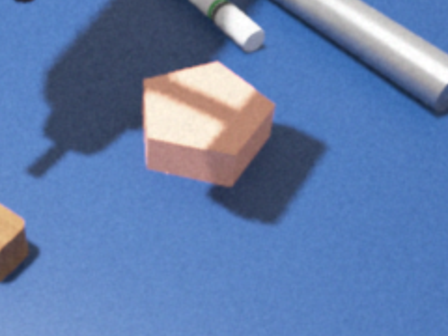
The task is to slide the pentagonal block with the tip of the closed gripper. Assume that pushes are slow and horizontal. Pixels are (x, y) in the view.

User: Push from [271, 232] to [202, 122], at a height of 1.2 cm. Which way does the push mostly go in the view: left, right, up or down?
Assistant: up

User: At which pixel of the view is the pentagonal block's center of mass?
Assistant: [202, 122]

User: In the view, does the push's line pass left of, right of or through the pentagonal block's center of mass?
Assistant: Through it

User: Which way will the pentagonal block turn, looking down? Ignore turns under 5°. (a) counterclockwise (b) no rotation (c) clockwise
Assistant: b
